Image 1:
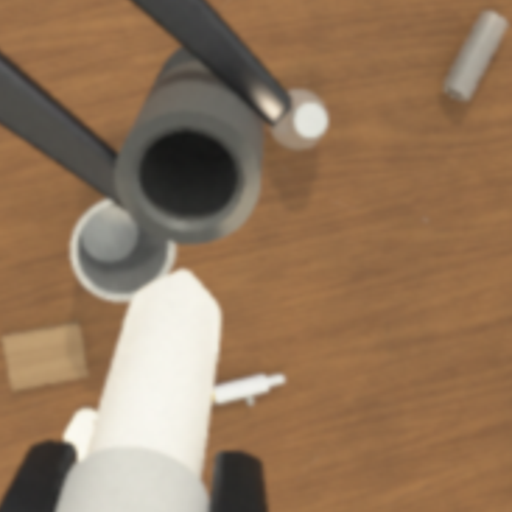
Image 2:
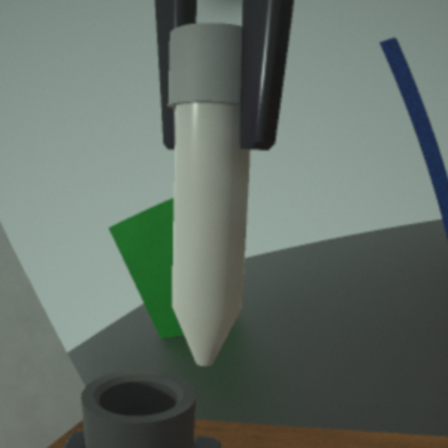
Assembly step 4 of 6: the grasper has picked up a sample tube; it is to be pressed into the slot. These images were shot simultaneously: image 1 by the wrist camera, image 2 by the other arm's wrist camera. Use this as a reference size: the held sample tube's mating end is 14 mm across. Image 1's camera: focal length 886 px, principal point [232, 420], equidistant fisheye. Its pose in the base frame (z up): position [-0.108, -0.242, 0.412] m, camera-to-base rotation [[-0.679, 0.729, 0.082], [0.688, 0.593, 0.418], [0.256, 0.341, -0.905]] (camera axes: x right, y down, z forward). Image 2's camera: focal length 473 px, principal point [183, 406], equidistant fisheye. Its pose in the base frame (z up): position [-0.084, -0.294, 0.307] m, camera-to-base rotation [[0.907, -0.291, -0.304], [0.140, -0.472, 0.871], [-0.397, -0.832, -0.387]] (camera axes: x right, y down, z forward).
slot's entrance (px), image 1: [187, 179]
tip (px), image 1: [183, 279]
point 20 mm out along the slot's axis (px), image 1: [171, 235]
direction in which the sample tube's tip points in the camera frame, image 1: [0.06, -0.61, 0.79]
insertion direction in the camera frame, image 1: [0.06, -0.61, 0.79]
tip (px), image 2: [204, 362]
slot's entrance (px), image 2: [138, 393]
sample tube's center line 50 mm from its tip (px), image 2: [213, 117]
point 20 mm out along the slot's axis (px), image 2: [136, 294]
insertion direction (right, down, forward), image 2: [-0.02, 0.87, 0.49]
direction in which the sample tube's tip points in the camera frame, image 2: [-0.02, 0.87, 0.49]
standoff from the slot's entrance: 2.6 mm
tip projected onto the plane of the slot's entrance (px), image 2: [203, 374]
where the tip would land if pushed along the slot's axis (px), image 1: [185, 272]
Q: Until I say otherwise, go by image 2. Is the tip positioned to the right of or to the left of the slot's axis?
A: right
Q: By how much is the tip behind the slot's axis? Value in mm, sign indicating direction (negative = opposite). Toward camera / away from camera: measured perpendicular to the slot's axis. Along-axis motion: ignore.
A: 9.3
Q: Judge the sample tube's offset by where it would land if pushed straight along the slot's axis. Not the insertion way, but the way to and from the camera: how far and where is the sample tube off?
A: 9.3 mm too far from the camera
